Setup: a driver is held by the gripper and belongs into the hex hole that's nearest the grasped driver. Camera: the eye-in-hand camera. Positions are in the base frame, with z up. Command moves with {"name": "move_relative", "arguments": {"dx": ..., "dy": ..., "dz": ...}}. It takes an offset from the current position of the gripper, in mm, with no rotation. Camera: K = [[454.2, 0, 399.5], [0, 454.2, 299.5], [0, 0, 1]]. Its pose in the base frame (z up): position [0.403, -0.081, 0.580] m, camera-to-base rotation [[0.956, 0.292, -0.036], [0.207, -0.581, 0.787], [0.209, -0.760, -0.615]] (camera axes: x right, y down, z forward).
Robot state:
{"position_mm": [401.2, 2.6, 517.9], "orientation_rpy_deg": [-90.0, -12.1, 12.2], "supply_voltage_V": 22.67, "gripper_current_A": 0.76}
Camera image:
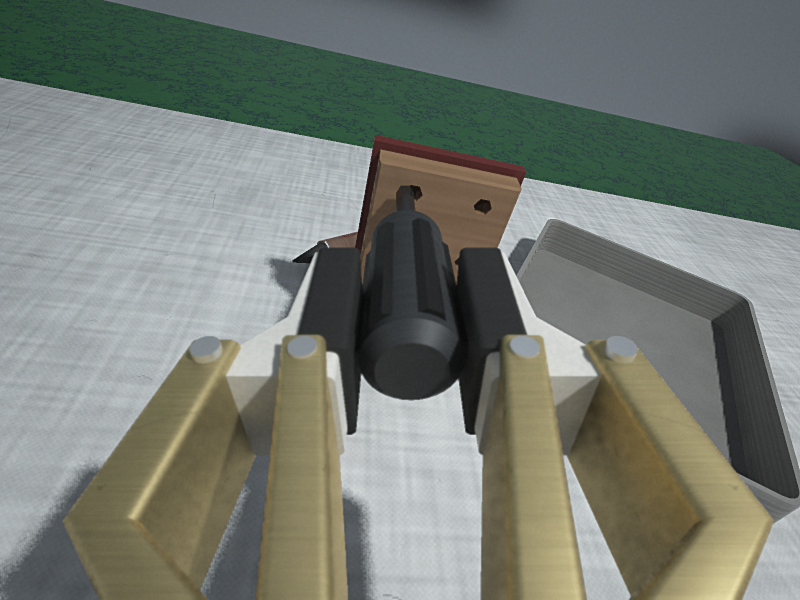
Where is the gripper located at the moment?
[401.2, 2.6, 517.9]
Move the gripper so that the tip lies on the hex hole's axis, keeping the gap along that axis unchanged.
{"name": "move_relative", "arguments": {"dx": 3.3, "dy": 0.7, "dz": -1.2}}
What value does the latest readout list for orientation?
[-90.0, -12.1, 12.2]
